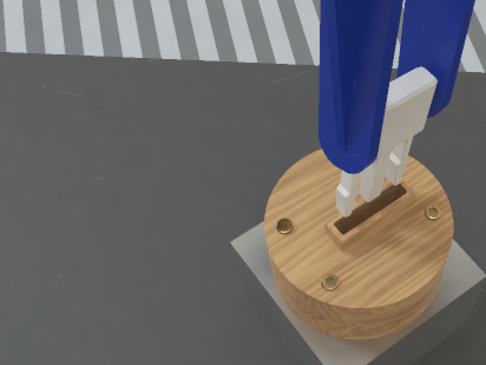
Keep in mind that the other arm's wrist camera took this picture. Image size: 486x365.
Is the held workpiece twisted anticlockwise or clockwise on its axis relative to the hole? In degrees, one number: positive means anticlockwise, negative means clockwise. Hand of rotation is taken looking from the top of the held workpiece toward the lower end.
3

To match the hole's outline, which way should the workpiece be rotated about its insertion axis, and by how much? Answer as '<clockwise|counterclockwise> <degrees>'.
clockwise 3

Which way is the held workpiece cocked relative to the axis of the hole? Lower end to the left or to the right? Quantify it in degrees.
left, 6°

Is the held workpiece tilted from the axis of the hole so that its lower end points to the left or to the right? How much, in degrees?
left, 6°

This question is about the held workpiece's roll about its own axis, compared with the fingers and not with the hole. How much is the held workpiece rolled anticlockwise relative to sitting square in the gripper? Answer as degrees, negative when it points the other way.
-10

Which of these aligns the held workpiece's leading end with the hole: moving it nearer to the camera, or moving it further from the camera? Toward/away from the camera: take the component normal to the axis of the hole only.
nearer

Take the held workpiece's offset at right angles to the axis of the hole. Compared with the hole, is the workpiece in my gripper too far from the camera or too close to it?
It's too far from the camera.

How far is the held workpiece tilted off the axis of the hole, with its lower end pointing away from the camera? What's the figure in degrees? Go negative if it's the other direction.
-5

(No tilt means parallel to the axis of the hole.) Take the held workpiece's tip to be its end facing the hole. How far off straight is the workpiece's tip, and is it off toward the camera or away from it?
5°, toward the camera

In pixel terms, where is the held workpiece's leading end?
(368, 194)

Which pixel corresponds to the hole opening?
(371, 207)

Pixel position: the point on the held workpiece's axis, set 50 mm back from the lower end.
(390, 98)

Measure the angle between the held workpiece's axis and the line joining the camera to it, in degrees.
37°

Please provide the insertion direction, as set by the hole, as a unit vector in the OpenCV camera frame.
[-0.04, 0.45, 0.89]

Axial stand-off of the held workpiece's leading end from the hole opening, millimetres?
4 mm

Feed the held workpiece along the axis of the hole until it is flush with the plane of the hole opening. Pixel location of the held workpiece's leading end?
(368, 199)

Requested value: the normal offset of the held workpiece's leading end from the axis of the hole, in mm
4 mm
